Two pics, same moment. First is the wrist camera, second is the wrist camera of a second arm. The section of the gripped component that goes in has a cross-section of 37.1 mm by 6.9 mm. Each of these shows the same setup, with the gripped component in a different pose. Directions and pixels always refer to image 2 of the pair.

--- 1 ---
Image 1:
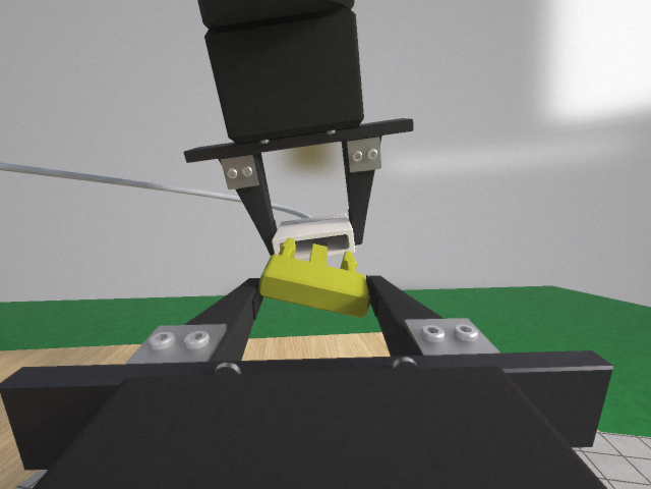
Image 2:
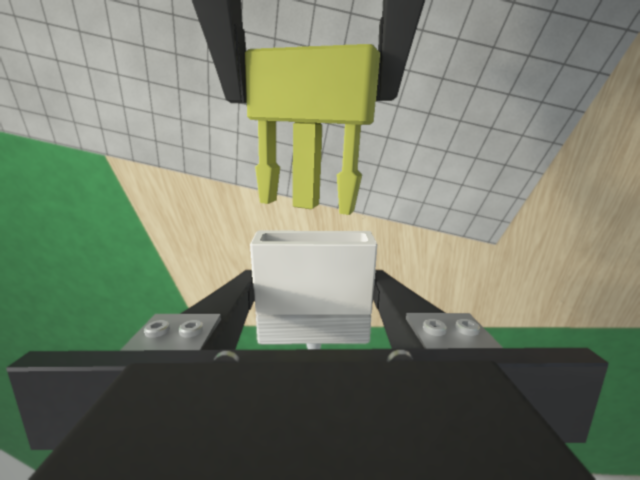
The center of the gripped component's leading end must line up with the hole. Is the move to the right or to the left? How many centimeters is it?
Right, 0.28 cm

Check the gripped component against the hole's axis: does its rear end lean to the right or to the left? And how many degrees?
Right, 1.9°

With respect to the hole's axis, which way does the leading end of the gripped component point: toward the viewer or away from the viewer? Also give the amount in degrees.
Toward, 1.6°

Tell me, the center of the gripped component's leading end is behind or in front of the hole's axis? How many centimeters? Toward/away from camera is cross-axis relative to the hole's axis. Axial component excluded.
In front, 0.07 cm

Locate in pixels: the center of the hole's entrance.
(314, 237)

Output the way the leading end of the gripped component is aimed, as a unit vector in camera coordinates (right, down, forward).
[-0.04, 0.94, 0.33]

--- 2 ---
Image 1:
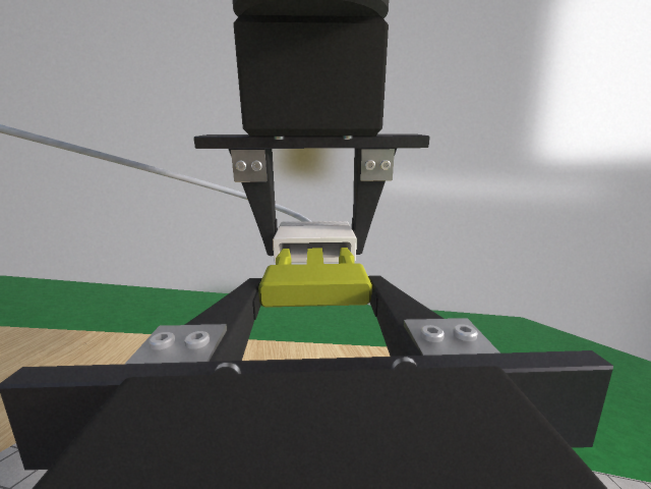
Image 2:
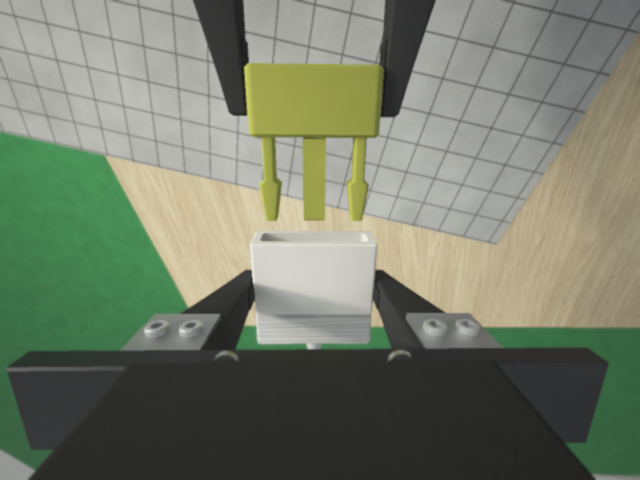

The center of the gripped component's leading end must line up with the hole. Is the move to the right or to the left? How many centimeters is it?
0.00 cm

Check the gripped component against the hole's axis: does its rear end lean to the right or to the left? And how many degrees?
0.0°

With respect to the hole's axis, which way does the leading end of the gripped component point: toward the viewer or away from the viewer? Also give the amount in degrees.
0.0°

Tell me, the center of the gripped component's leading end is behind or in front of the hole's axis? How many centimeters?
0.00 cm

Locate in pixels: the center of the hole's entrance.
(314, 237)

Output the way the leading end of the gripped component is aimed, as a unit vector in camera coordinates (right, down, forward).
[-0.01, 0.93, 0.36]
